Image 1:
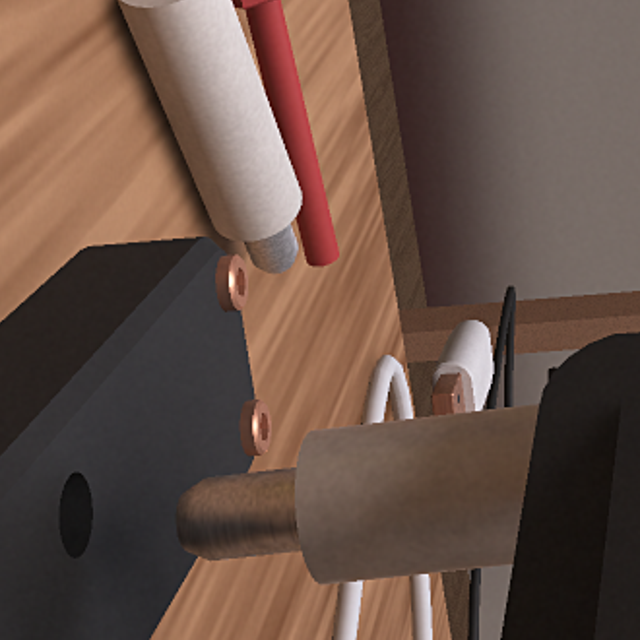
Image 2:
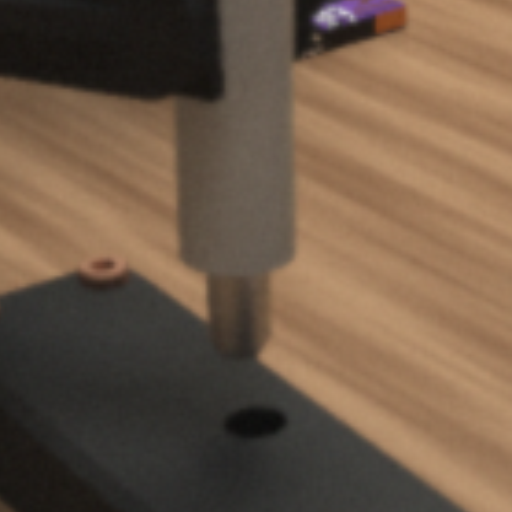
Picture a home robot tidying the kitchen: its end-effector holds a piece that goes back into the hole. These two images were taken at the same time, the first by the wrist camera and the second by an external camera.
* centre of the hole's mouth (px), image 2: (255, 422)
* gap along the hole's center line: 9.0 mm
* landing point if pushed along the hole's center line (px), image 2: (245, 426)
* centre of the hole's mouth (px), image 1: (76, 514)
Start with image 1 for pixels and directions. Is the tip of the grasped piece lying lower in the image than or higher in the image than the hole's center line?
lower
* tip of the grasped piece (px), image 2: (240, 350)
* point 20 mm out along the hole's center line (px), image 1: (318, 497)
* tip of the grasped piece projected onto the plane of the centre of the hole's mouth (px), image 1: (79, 529)
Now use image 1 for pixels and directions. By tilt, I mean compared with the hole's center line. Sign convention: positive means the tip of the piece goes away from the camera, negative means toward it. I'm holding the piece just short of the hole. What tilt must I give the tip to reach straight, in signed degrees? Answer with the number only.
-2
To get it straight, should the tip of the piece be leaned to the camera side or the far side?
Lean it 2° to the camera side.
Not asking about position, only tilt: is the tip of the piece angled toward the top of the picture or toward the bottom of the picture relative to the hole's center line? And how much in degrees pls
down, 2°
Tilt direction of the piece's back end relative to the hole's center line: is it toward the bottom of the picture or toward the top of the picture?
up
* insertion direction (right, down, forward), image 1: [-0.99, 0.09, 0.07]
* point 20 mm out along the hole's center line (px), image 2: (244, 251)
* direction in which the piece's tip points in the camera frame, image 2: [-0.01, 0.93, 0.35]
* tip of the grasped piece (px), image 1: (186, 521)
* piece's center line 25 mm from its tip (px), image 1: (489, 487)
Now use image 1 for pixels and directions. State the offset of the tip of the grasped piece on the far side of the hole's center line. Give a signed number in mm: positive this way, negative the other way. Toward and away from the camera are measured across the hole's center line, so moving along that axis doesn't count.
0.6
